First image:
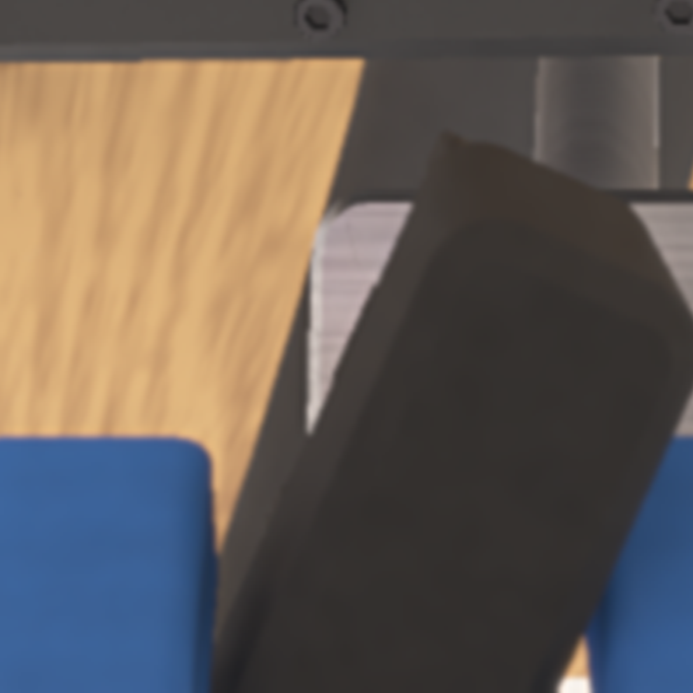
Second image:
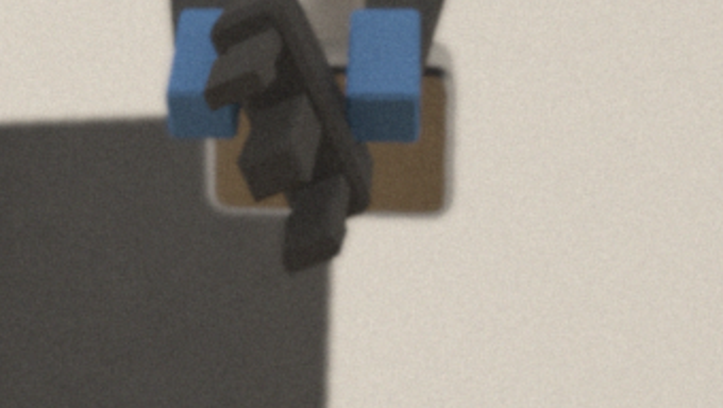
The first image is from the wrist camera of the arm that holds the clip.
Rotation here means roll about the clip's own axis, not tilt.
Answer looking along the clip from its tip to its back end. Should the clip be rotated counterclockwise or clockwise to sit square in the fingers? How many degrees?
Clockwise, 24°

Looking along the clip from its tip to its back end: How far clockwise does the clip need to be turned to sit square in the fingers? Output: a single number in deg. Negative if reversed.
+24

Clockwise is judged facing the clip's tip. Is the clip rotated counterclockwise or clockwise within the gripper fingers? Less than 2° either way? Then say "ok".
Counterclockwise
